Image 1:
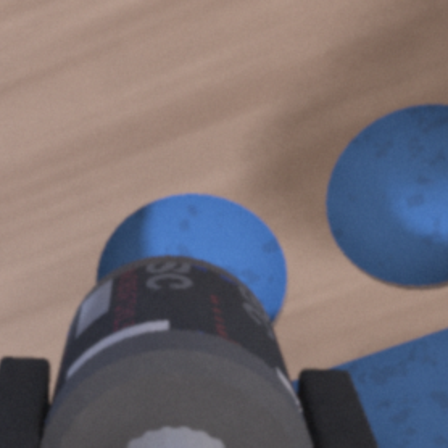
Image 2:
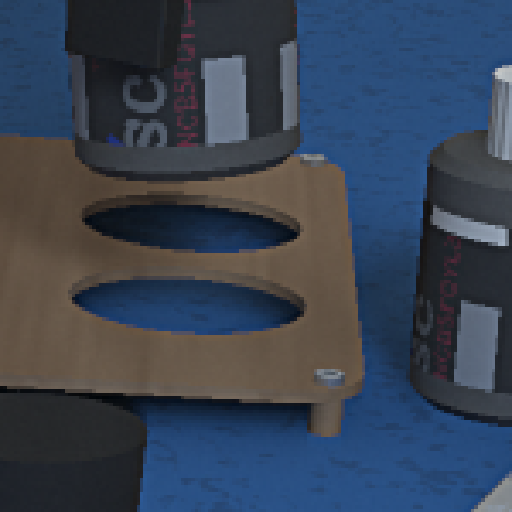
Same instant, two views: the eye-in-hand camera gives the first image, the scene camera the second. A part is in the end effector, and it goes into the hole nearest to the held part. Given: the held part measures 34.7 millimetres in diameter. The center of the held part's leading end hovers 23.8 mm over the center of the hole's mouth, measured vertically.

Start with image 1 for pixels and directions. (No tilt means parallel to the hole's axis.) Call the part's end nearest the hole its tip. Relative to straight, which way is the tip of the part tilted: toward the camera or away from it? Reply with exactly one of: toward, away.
away
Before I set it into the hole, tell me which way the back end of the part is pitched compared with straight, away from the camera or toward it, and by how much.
Toward the camera by 7.3°
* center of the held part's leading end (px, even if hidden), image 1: [170, 352]
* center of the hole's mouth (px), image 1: [191, 283]
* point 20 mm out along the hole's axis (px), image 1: [198, 339]
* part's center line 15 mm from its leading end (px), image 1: [172, 396]
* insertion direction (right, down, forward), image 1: [0.03, -0.23, 0.97]
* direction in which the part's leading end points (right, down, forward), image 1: [0.05, -0.11, 0.99]
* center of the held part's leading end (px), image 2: [189, 159]
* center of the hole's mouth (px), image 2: [188, 299]
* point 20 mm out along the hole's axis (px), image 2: [198, 176]
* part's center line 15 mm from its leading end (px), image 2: [184, 65]
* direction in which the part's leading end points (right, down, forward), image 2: [0.01, 0.98, 0.19]
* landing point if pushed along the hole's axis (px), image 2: [177, 307]
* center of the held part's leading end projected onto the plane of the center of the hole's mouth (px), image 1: [166, 284]
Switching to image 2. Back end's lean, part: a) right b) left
b
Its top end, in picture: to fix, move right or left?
right
